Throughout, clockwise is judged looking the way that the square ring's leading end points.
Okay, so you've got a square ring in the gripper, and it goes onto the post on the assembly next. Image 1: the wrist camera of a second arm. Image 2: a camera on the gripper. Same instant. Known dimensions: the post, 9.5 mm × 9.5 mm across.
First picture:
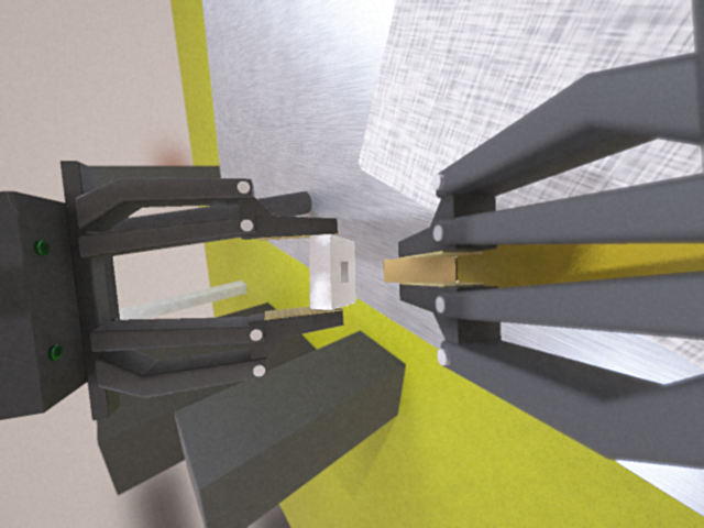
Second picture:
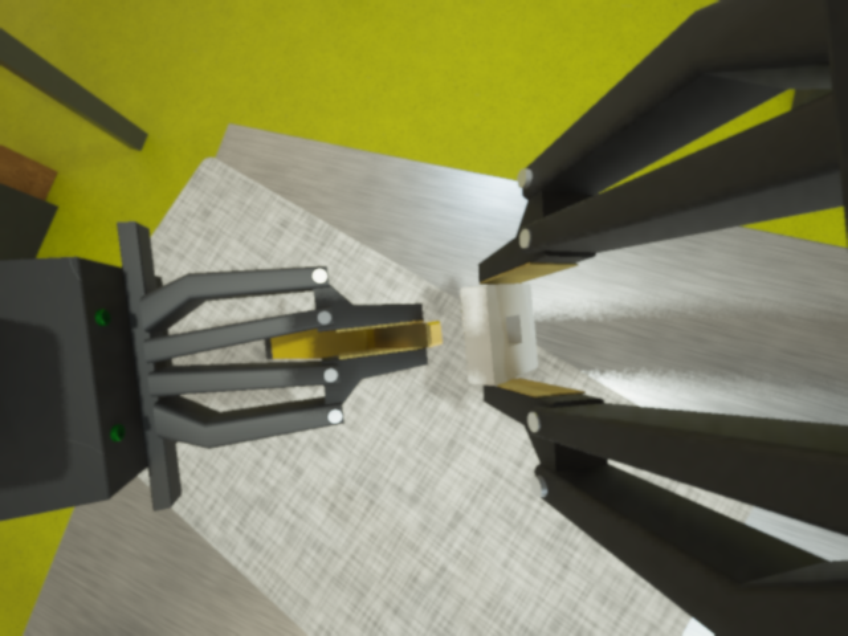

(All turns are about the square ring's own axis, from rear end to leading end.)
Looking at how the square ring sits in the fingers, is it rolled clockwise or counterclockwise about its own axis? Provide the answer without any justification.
Counterclockwise
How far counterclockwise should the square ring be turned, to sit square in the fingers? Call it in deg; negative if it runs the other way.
-6
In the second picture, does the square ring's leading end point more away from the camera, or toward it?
Away
